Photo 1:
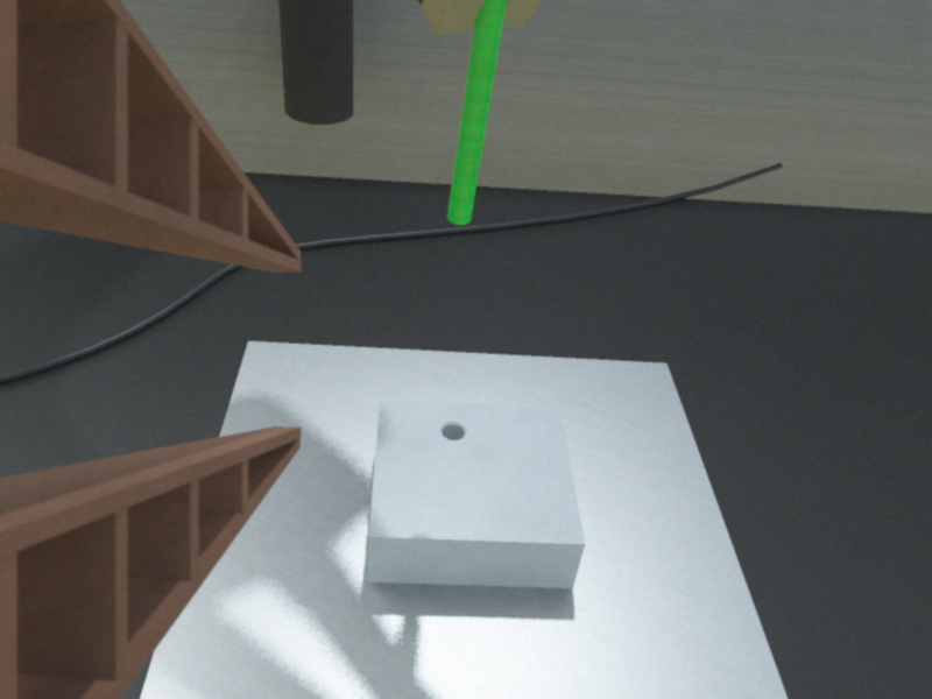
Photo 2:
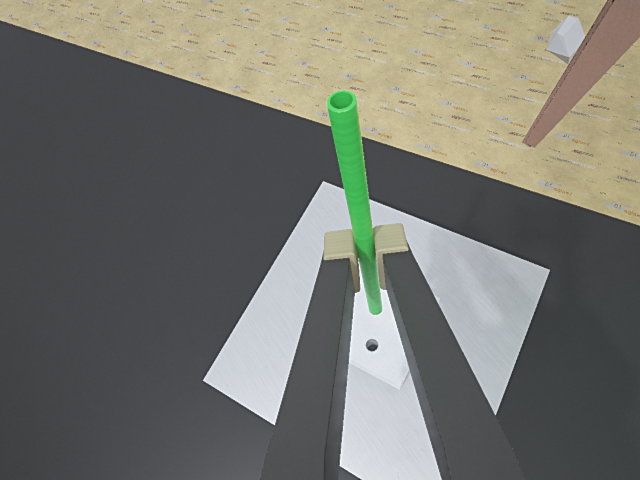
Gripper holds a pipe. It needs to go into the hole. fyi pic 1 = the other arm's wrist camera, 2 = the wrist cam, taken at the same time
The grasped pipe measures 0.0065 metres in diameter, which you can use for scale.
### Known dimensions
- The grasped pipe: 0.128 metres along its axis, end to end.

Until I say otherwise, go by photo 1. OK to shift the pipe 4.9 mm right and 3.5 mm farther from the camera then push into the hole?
No. Tilt the pipe's back end 3° left and 3° farther from the camera, pivoting on its tip. Then make that move, and slide it straight in.
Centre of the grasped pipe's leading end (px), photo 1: (458, 218)
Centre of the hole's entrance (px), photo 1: (453, 430)
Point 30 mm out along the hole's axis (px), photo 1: (461, 361)
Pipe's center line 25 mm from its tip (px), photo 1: (471, 134)
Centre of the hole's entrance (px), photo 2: (371, 344)
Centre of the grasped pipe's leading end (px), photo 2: (375, 308)
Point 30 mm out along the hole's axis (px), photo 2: (369, 334)
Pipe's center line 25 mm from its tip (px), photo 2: (372, 287)
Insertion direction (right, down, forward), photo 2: [0.15, 0.42, 0.89]
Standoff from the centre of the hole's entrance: 82.4 mm
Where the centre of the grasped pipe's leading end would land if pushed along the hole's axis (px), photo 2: (381, 344)
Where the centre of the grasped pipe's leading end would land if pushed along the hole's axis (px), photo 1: (438, 436)
